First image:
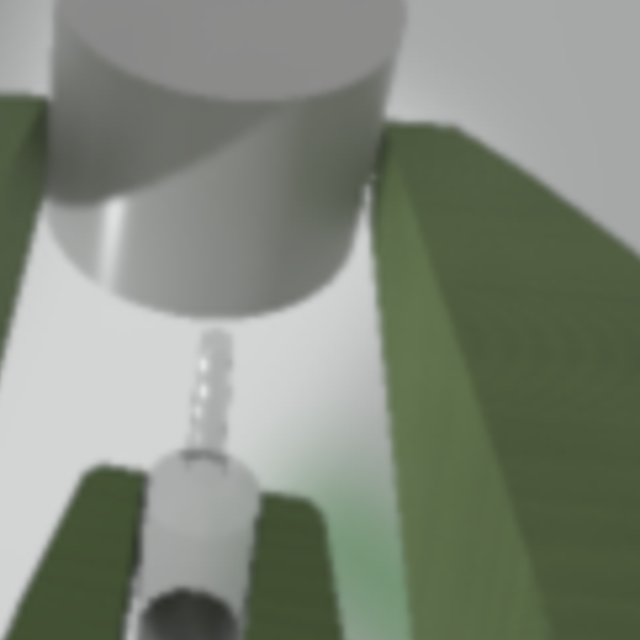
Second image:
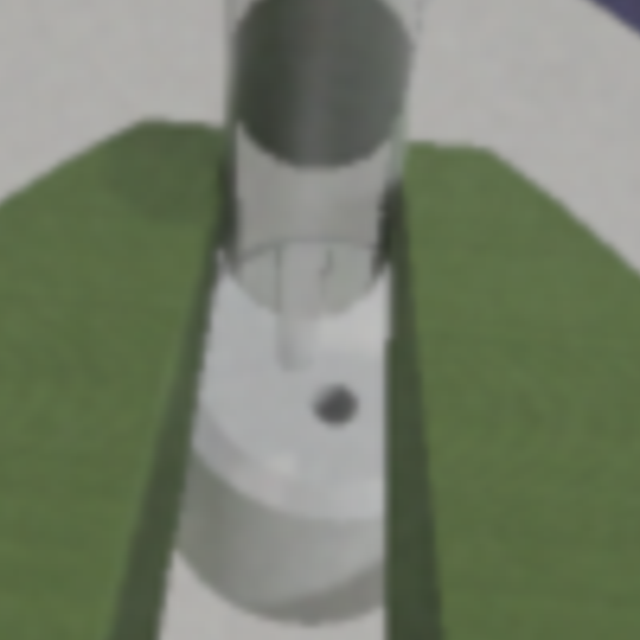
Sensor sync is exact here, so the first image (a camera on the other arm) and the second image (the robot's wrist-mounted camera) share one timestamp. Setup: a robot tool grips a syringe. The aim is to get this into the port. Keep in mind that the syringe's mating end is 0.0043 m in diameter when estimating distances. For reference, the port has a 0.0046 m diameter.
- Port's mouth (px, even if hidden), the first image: (183, 254)
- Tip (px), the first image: (217, 338)
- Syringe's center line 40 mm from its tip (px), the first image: (191, 598)
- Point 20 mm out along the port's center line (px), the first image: (165, 386)
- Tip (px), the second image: (295, 355)
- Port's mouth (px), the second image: (334, 404)
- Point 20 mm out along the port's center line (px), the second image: (360, 295)
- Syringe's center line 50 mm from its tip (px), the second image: (321, 58)
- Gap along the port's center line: 10.1 mm
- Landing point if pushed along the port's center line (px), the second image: (285, 407)
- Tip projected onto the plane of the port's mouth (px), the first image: (228, 269)

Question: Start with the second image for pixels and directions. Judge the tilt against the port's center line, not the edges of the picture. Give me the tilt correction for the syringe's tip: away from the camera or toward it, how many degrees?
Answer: Toward the camera, 7°

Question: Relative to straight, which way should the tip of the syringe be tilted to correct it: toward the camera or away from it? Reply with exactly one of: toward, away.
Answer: toward

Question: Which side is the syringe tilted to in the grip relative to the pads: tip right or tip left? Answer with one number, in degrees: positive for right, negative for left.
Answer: 0

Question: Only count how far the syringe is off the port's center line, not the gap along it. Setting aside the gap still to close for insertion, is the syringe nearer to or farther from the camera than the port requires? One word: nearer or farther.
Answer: nearer

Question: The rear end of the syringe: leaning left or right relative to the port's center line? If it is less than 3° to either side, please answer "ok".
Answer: ok

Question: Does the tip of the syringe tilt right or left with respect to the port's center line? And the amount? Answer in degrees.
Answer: Right, 2°

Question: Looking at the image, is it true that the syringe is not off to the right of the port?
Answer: Yes
